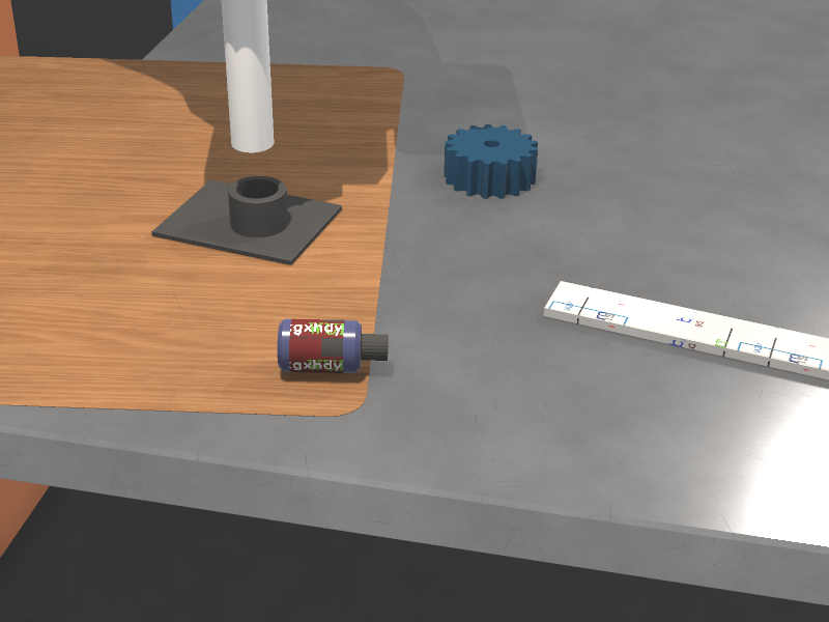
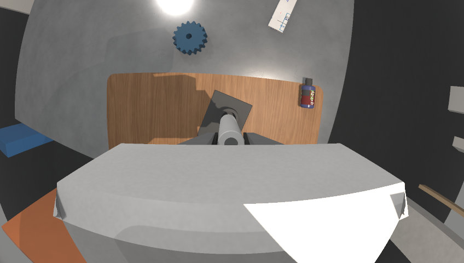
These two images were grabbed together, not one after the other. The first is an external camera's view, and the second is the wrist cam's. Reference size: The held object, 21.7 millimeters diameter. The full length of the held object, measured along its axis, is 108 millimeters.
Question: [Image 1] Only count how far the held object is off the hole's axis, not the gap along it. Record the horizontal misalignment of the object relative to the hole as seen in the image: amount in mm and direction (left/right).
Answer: 1.1 mm left
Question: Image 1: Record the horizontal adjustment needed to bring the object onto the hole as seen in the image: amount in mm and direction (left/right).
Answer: 1.1 mm right
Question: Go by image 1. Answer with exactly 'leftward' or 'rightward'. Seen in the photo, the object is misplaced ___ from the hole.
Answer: leftward
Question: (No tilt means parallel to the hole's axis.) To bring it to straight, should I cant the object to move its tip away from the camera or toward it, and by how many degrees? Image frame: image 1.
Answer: Tip toward the camera, 2.1°
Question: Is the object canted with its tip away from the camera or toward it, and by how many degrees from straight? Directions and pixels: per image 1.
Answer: Tip away from the camera, 2.1°
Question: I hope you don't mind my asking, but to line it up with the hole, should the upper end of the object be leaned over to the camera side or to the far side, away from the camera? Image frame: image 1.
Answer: Far side
